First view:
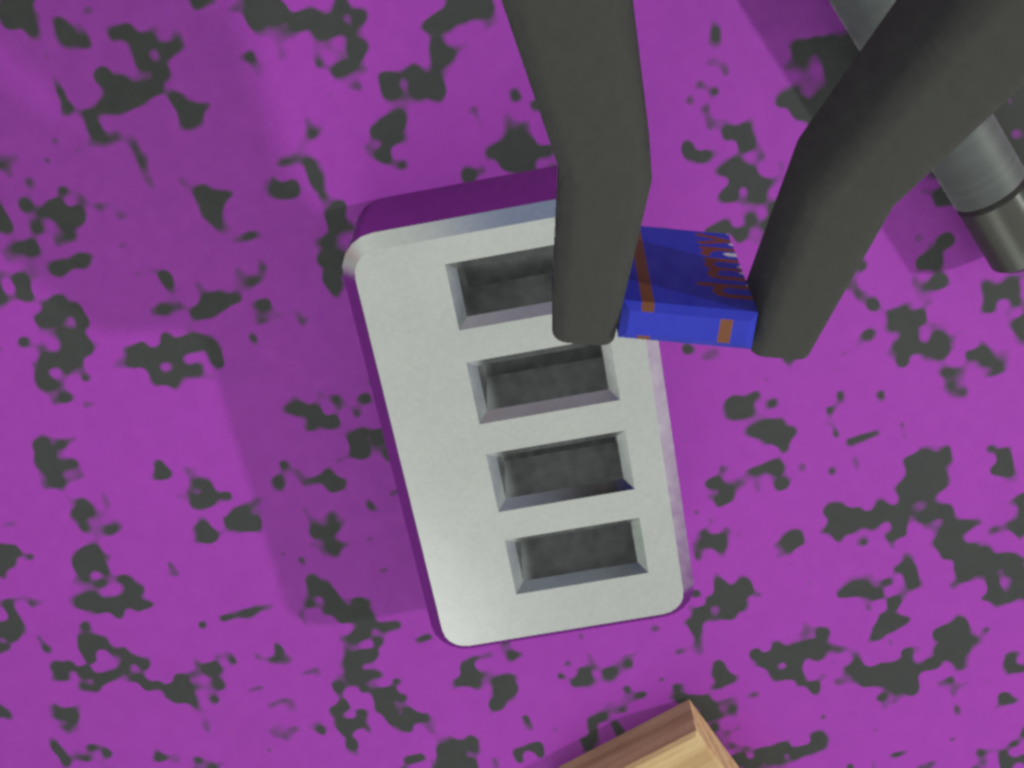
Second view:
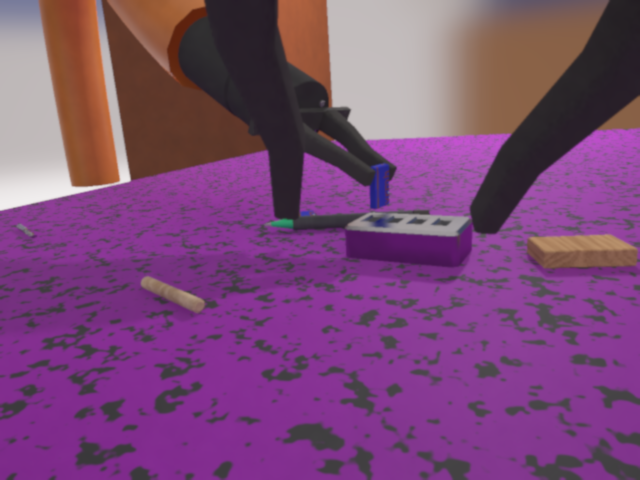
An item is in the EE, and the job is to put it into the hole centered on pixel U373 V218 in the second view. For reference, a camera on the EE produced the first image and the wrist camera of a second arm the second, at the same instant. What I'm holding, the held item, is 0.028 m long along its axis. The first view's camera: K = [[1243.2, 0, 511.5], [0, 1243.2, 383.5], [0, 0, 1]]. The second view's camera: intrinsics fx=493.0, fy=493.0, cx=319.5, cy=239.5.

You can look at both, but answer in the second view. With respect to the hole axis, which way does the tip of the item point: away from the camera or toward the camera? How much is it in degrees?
Away, 3°

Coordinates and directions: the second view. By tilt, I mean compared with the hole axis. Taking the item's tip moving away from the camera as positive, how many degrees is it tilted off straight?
3°

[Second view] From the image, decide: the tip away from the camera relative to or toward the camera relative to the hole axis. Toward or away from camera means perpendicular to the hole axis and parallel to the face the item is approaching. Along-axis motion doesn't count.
Away

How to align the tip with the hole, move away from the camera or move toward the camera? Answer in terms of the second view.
Toward

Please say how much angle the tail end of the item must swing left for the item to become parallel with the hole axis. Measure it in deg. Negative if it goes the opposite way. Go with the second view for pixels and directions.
+1

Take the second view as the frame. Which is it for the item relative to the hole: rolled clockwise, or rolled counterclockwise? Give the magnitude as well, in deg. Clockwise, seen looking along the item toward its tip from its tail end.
Clockwise, 15°

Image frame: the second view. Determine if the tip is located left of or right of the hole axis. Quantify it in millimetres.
Right, 4 mm

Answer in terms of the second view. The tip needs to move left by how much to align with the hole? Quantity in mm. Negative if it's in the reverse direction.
+4
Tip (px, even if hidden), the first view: x=667, y=242
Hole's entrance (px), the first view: x=525, y=284
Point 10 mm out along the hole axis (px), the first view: x=527, y=309
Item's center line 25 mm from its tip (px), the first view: x=685, y=316
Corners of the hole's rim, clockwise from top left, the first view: x=456, y=271, x=585, y=248, x=593, y=297, x=466, y=320
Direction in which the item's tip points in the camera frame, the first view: [0.03, -0.44, 0.90]
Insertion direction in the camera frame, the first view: [-0.02, -0.40, 0.91]
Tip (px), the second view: x=379, y=206
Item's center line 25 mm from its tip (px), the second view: x=379, y=170
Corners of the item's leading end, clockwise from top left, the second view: x=371, y=208, x=384, y=204, x=387, y=205, x=375, y=209
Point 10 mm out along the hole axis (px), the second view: x=372, y=202
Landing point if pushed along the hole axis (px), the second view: x=380, y=211
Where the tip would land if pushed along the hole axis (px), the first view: x=664, y=236
